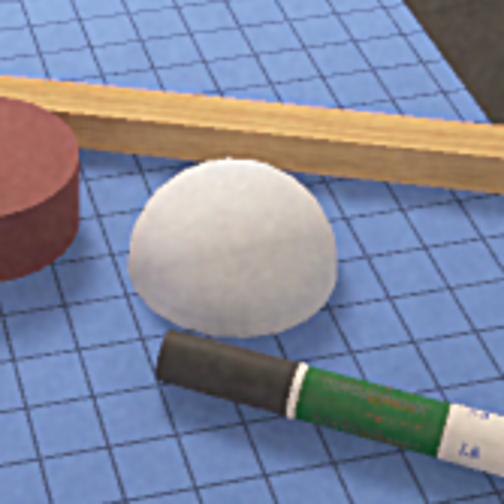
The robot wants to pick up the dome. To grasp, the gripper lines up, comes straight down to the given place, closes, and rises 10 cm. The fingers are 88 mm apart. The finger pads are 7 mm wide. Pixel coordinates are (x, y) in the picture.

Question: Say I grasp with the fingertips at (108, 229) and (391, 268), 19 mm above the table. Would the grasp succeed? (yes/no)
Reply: no
